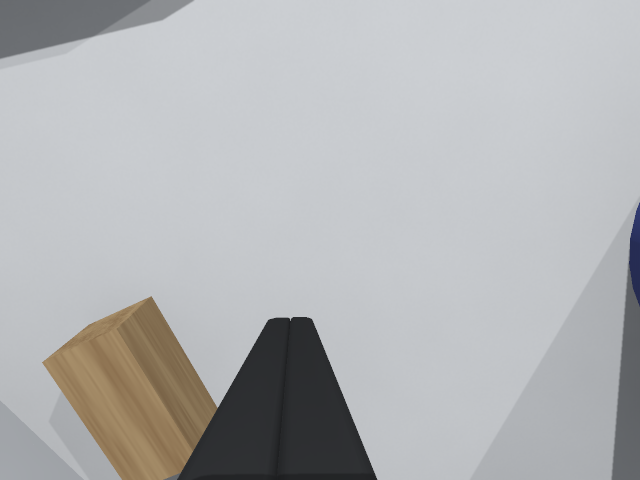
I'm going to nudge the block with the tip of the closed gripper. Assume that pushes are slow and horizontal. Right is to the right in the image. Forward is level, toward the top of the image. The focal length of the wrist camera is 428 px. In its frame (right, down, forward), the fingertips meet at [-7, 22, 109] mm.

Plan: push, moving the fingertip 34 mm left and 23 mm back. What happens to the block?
It slides, and turns clockwise by about 35° (seen from above).
